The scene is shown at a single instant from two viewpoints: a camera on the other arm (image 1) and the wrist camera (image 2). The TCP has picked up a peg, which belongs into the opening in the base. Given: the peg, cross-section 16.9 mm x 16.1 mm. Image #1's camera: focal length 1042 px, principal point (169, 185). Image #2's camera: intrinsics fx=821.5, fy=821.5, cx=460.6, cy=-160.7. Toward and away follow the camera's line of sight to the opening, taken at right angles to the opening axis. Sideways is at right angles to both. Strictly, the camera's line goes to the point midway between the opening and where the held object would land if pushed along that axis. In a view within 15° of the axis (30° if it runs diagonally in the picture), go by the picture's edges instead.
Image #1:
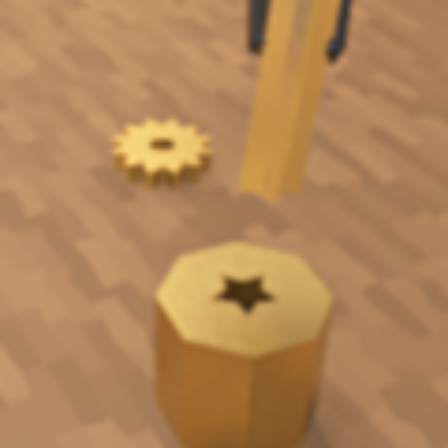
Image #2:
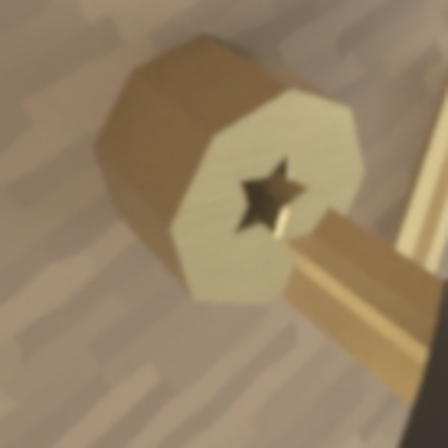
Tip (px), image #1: (267, 186)
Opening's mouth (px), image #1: (244, 291)
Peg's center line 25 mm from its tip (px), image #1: (283, 105)
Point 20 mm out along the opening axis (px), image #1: (249, 234)
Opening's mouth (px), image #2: (270, 199)
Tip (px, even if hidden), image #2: (314, 253)
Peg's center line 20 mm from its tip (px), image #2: (379, 301)
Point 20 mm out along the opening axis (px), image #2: (322, 242)
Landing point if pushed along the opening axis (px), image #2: (235, 186)
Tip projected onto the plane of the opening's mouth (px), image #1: (260, 271)
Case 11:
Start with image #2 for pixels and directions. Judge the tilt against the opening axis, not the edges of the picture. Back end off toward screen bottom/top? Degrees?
Toward screen top, 3°
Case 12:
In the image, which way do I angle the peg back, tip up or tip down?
Tip up
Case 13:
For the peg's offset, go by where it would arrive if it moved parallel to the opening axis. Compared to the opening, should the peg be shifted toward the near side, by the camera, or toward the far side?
Toward the far side, 10 mm.
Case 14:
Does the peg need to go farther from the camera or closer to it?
Farther from the camera, by 10 mm.
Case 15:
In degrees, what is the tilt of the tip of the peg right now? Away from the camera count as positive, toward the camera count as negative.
+5°
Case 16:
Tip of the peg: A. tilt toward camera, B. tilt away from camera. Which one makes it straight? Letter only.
A
